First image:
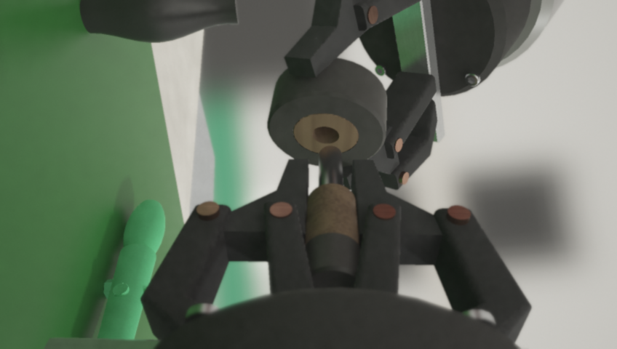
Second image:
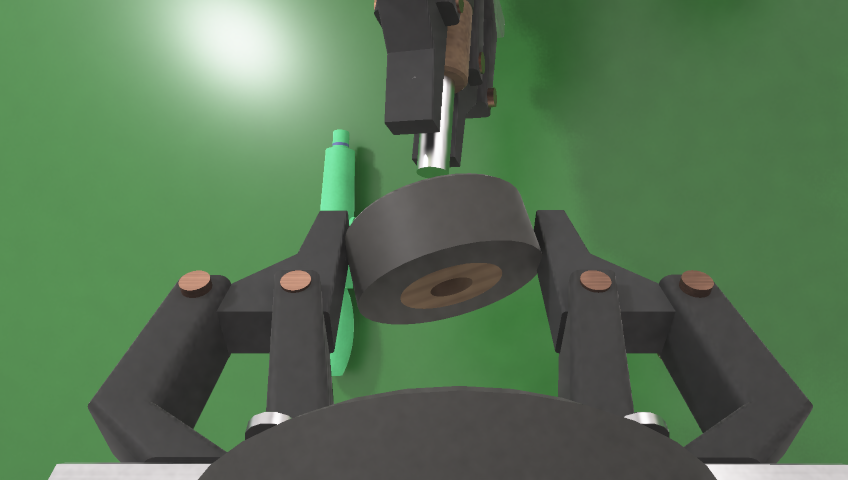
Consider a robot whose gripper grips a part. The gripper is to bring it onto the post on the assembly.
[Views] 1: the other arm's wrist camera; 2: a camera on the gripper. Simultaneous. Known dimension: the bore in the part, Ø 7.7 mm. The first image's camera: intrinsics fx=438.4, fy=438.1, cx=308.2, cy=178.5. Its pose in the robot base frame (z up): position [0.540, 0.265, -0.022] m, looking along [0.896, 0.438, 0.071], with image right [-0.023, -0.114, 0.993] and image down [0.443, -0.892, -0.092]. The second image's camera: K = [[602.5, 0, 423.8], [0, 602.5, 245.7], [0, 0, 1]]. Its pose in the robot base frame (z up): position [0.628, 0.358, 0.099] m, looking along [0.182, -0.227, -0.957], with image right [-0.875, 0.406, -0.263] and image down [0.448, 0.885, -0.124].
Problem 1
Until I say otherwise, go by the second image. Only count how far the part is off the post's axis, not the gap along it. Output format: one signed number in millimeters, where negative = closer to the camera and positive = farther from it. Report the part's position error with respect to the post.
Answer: 1
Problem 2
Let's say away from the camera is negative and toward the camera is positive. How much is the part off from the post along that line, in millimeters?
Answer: -1 mm
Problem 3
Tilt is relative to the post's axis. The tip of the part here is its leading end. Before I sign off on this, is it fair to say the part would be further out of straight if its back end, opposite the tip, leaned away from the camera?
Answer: No
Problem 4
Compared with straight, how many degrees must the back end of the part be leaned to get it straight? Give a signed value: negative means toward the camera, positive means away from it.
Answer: +11.6°
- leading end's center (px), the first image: x=325, y=135
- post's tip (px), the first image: x=330, y=155
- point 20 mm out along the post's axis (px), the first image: x=329, y=118
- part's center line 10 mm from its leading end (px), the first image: x=328, y=108
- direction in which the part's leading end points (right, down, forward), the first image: [-0.12, 0.84, -0.53]
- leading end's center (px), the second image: x=433, y=223
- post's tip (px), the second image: x=432, y=173
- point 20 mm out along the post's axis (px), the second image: x=424, y=277
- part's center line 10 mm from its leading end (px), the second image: x=446, y=271
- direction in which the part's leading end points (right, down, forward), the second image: [-0.24, -0.87, 0.42]
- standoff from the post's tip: 9 mm
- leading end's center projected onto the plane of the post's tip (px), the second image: x=436, y=175
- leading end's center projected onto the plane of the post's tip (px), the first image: x=325, y=153
